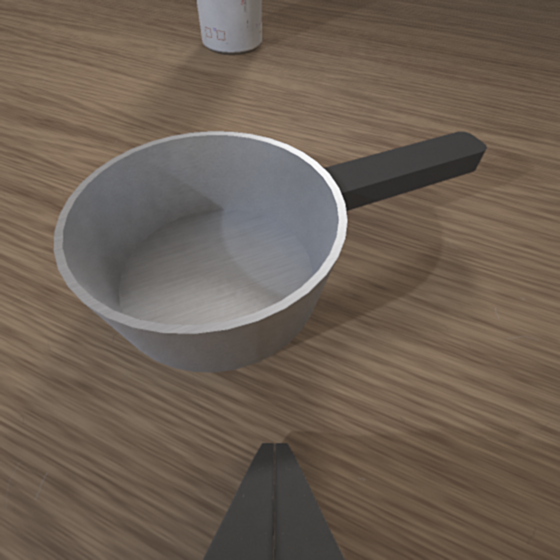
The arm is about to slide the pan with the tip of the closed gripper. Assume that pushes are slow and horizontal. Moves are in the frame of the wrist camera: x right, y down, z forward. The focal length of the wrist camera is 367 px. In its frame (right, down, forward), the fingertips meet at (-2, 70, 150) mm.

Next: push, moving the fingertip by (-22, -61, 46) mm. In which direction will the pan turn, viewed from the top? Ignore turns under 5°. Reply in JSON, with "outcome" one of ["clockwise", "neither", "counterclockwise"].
{"outcome": "neither"}

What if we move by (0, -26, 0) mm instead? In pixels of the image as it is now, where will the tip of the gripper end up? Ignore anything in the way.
(274, 387)

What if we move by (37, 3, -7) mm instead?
(369, 465)
